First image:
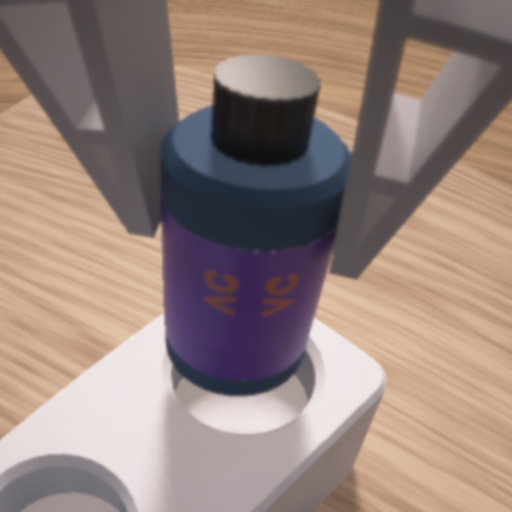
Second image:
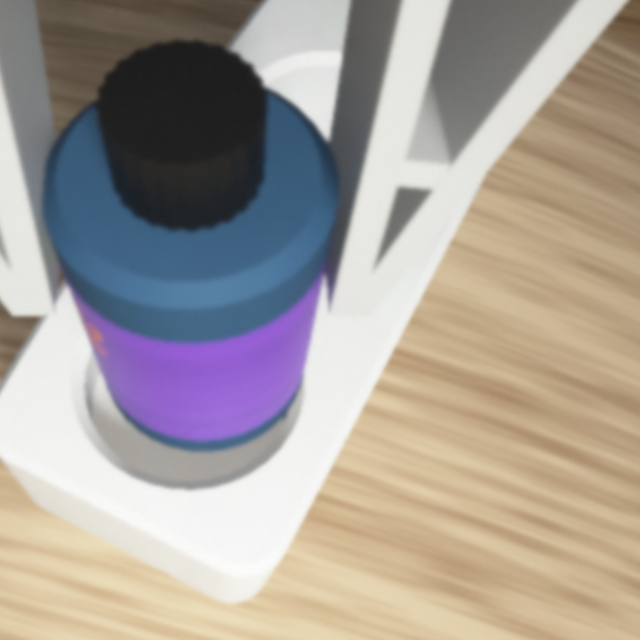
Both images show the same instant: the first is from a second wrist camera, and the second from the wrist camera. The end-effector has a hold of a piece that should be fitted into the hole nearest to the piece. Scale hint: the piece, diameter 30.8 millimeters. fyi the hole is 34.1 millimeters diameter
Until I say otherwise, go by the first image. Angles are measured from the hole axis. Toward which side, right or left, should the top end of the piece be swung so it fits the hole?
left
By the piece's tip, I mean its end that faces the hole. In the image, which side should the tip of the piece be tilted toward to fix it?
Right
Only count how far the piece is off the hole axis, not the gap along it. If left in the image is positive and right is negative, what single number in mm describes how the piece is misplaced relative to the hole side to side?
+2 mm
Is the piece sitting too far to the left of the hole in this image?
Yes
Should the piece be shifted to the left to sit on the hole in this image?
No
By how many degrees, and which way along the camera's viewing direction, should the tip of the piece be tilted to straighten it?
2° toward the camera
